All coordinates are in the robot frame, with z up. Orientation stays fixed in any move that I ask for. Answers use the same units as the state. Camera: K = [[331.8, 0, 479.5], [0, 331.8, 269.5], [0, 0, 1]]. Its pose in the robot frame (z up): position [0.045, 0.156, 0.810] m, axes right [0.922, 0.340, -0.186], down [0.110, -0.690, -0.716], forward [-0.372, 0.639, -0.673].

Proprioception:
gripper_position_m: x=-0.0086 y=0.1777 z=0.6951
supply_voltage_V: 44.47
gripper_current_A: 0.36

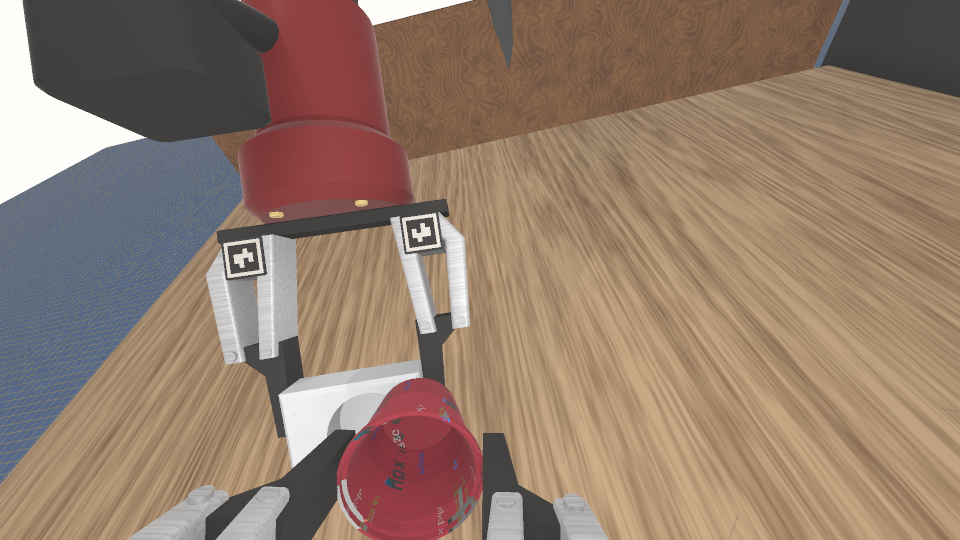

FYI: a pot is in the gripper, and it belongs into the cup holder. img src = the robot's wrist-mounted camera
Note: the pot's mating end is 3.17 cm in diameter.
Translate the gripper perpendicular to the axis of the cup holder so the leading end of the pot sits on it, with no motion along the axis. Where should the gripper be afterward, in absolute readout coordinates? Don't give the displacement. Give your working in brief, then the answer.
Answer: Now at x=-0.0086 y=0.1777 z=0.6951
Move by x=-0.0167 y=-0.0136 z=-0.0029
x: -0.0086 - 0.0167 = -0.0253
y: 0.1777 - 0.0136 = 0.1641
z: 0.6951 - 0.0029 = 0.6922
So: x=-0.0253 y=0.1641 z=0.6922

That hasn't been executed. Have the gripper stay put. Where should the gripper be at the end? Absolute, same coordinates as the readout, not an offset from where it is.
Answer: x=-0.0086 y=0.1777 z=0.6951

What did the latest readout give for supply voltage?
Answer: 44.47 V
